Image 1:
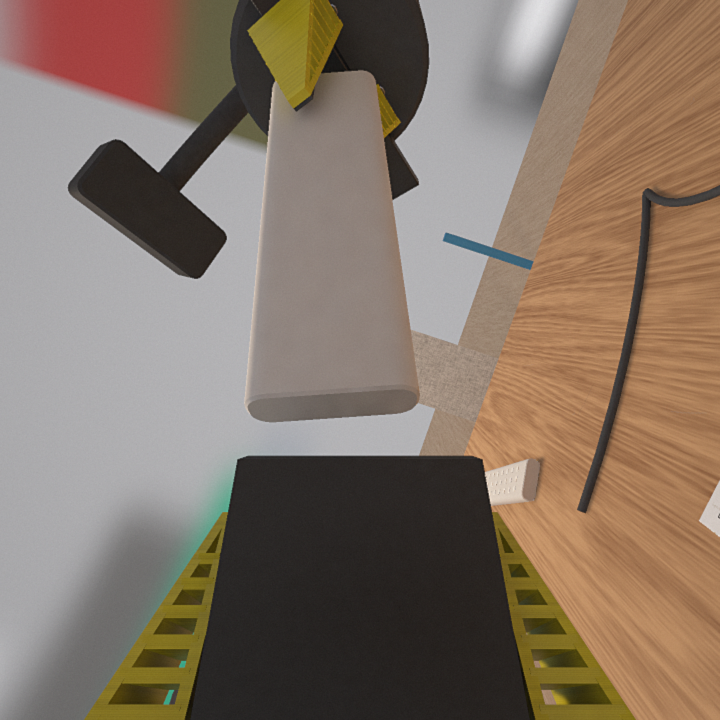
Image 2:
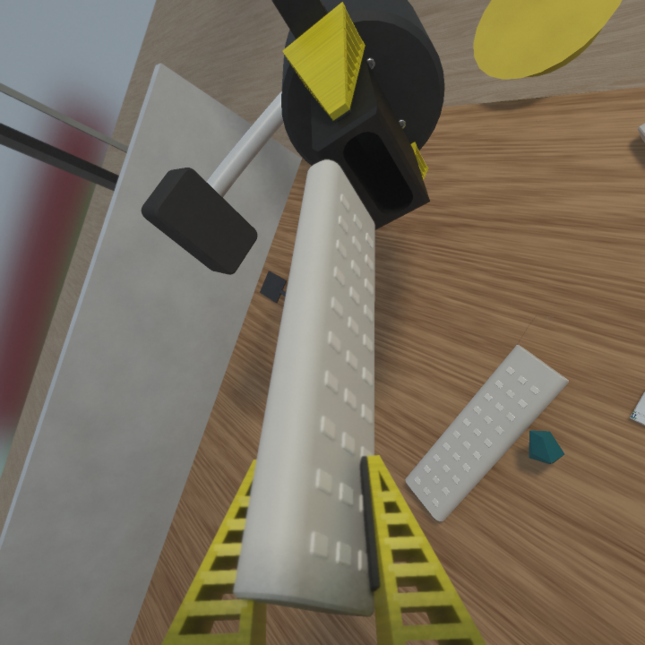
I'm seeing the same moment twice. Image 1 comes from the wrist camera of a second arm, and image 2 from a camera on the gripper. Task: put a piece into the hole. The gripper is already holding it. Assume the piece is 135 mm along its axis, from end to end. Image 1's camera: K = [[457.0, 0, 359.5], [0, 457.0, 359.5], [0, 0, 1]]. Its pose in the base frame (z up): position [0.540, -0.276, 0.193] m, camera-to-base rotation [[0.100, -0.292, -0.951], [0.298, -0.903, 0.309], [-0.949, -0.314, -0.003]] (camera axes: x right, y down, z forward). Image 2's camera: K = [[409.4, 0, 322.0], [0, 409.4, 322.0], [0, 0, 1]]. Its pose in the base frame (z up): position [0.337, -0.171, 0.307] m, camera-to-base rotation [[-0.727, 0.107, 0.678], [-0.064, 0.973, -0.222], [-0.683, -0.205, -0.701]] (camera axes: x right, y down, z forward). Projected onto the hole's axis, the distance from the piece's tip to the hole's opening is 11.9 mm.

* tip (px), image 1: (332, 406)
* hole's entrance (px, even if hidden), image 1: (360, 484)
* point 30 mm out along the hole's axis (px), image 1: (360, 380)
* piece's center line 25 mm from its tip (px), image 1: (330, 318)
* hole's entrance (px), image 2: (379, 176)
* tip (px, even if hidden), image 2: (342, 201)
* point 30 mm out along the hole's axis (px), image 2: (389, 223)
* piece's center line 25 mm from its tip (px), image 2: (339, 243)
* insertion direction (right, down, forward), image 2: [-0.03, -0.79, 0.61]
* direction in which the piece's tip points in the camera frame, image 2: [0.08, -0.79, 0.60]
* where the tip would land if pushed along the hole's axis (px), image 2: (340, 184)
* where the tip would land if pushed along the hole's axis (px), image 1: (330, 455)
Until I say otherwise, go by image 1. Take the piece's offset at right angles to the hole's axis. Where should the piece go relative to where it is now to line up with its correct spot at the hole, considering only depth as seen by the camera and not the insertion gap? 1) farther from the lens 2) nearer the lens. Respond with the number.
1
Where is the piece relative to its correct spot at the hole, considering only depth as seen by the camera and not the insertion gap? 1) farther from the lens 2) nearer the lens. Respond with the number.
2
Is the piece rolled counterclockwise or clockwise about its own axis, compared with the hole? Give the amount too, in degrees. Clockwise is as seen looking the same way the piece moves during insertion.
3° clockwise
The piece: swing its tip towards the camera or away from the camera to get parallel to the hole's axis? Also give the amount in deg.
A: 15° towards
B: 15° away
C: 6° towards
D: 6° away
C
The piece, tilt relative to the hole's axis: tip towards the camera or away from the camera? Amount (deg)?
6° away
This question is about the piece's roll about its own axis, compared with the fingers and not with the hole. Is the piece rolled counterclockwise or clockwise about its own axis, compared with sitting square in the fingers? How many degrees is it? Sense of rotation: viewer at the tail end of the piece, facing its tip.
31° counterclockwise
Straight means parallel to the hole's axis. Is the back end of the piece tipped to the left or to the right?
left
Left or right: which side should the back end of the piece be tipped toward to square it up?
Right
